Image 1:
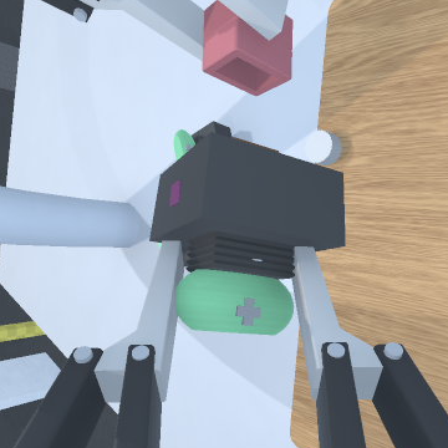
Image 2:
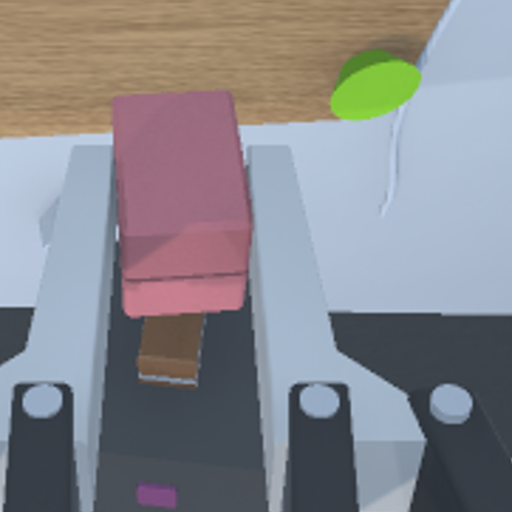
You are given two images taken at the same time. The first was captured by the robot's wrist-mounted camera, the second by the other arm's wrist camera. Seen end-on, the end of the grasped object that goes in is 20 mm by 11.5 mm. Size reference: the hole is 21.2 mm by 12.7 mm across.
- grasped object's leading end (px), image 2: (173,317)
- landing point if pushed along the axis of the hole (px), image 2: (176,235)
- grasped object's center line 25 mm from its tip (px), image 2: (174,383)
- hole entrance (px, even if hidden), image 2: (176,244)
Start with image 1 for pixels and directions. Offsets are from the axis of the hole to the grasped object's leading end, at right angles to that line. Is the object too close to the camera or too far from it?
Too far
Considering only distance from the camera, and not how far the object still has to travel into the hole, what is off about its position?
It is too far from the camera
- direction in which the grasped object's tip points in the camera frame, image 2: [0.00, -0.67, -0.75]
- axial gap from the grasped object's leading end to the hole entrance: 27.6 mm
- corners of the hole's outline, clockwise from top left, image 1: (214,71), (237,57), (279,79), (256,91)
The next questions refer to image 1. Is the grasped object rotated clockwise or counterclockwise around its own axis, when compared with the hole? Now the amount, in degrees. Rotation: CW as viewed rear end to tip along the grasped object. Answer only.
13° counterclockwise
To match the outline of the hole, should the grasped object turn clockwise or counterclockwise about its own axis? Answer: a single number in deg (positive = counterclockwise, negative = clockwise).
-13
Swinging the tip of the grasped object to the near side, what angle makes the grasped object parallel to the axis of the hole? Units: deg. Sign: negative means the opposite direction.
+3
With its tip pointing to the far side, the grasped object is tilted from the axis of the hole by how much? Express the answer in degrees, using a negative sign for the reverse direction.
+3
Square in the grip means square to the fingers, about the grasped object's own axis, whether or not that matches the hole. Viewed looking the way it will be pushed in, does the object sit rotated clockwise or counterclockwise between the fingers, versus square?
clockwise
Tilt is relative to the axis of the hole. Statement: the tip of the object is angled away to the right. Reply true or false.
true
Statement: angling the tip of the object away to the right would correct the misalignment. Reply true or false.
false
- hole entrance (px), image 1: (247,75)
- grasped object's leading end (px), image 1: (248,148)
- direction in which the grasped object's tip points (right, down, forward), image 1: [0.07, -0.99, 0.12]
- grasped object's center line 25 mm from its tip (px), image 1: (244,214)
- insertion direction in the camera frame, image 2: [0.02, -0.61, -0.79]
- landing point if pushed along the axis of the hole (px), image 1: (250,77)
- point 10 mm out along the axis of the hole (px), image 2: (175,275)
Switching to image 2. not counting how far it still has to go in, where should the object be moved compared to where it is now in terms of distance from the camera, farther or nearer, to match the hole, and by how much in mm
nearer, 1.8 mm
